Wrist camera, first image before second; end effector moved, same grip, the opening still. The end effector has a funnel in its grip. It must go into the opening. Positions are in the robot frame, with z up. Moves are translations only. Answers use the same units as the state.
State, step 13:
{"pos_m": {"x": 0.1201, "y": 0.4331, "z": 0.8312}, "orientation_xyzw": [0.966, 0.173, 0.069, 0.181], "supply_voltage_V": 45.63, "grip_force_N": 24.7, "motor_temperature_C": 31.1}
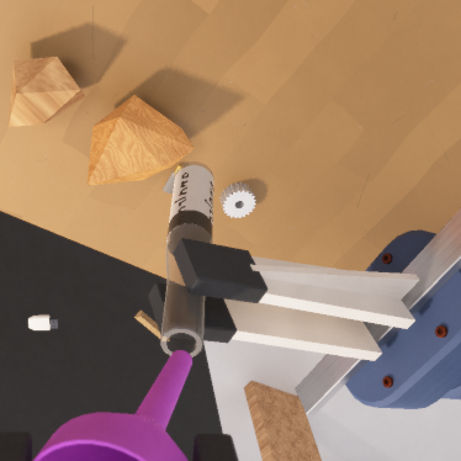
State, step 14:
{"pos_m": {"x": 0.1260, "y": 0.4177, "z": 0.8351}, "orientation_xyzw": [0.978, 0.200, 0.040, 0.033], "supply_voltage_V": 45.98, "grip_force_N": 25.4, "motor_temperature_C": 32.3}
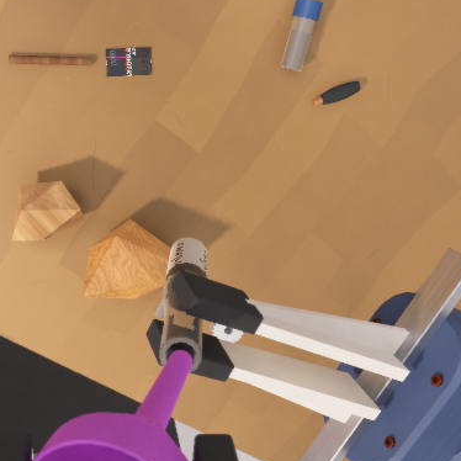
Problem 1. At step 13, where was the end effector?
{"x": 0.1201, "y": 0.4331, "z": 0.8312}
